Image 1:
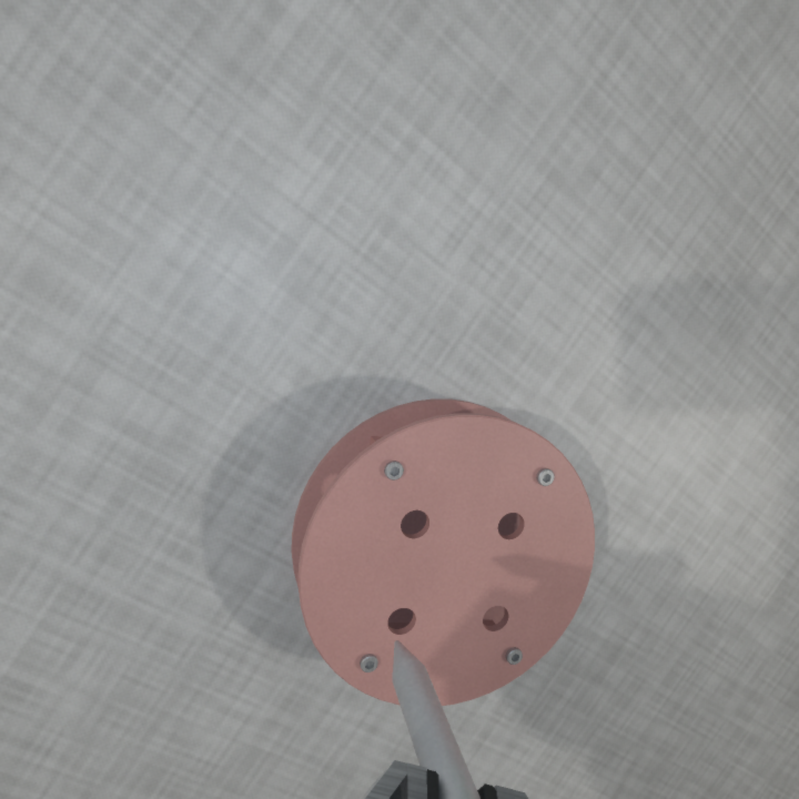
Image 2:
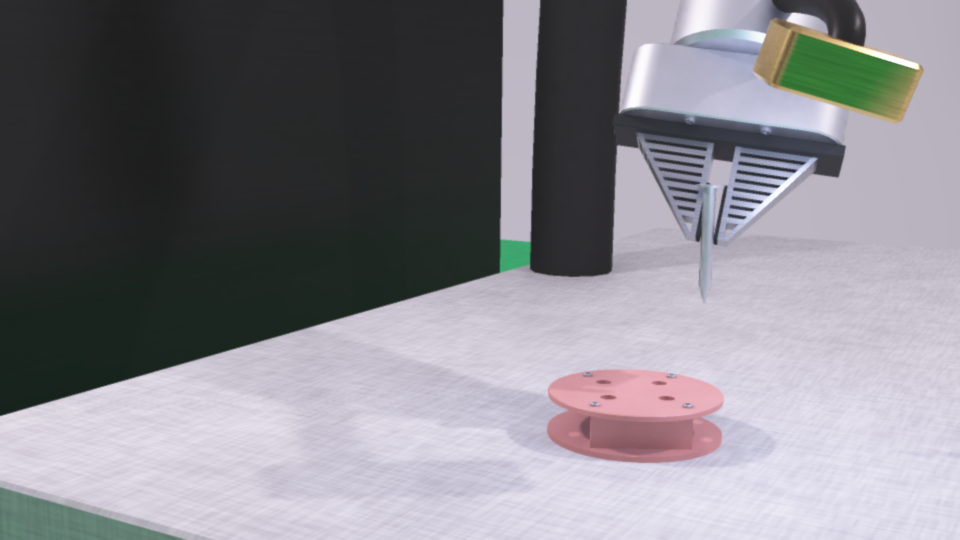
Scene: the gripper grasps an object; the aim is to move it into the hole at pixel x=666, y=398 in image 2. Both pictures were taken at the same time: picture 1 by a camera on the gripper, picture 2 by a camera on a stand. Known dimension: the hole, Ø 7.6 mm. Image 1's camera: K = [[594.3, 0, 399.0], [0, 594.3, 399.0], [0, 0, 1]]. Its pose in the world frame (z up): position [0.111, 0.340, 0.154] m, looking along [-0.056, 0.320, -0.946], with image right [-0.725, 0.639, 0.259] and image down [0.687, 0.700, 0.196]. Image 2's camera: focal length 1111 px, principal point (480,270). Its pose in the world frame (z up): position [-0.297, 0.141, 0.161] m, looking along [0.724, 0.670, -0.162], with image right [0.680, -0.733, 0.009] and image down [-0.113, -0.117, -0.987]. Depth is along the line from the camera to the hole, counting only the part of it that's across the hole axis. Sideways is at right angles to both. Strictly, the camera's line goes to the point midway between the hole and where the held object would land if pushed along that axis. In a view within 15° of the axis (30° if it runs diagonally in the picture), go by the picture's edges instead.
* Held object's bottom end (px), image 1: (397,642)
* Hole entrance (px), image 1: (415,524)
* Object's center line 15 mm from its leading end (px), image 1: (420,704)
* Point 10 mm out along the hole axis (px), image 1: (427,541)
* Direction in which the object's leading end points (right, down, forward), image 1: [-0.24, -0.24, 0.94]
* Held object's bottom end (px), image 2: (704,303)
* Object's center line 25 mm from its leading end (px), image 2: (706,248)
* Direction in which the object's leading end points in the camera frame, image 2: [-0.03, 0.99, 0.11]
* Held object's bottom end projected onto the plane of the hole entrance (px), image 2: (700,396)
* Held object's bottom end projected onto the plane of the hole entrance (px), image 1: (351,538)

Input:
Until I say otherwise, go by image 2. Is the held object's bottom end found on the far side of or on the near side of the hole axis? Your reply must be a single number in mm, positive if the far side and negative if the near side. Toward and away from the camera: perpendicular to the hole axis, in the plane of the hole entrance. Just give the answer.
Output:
6.3

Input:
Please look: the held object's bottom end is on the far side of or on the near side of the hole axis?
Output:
Far side

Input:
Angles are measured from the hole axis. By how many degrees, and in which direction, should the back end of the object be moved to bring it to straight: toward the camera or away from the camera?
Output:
3°, toward the camera

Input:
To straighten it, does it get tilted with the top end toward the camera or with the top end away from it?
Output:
Top toward

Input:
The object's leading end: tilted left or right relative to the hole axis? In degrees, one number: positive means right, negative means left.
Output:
0

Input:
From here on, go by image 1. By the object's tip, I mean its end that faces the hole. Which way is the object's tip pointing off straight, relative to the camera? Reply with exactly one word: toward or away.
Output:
toward

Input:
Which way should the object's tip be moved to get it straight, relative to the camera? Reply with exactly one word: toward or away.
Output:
away
